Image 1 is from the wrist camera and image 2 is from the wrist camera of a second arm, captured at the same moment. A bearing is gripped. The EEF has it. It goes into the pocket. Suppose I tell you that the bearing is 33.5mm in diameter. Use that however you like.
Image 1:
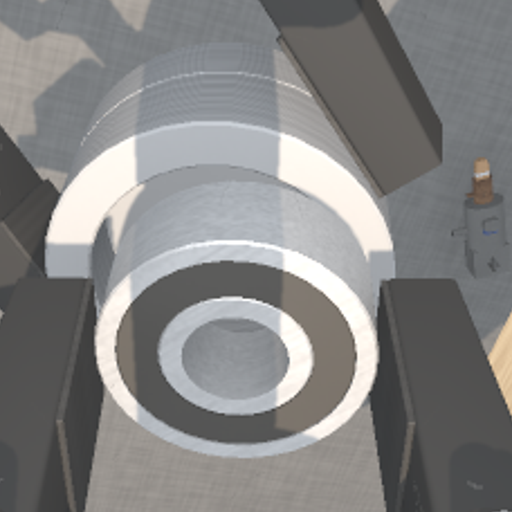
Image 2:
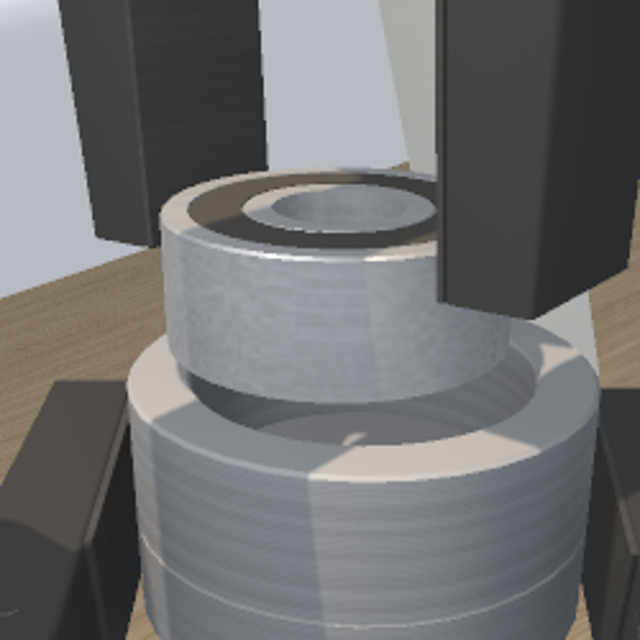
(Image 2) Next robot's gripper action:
Move the bearing 2.5 mm right and 1.8 mm closer to the camera. Then slide it straight in.
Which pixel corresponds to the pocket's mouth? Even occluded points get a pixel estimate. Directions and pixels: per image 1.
(218, 280)
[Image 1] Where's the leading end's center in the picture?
(240, 294)
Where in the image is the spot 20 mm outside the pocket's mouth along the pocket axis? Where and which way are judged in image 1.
(206, 383)
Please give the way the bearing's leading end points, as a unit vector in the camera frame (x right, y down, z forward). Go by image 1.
[0.06, -0.59, 0.81]
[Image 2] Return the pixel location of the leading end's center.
(338, 333)
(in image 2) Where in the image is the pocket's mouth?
(363, 366)
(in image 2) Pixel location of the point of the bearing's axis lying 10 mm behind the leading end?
(339, 235)
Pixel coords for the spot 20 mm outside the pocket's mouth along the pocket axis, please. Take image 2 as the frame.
(366, 164)
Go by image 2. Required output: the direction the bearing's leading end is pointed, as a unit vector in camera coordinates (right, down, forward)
[-0.01, 0.92, 0.39]
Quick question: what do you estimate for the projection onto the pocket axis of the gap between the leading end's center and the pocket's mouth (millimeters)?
2.8 mm
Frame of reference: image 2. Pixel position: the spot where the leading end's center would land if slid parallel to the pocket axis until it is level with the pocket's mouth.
(338, 359)
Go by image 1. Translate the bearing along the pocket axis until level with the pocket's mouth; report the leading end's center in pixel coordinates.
(242, 281)
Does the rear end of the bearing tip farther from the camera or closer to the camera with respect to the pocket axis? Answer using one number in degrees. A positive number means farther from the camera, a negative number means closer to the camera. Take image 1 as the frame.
0
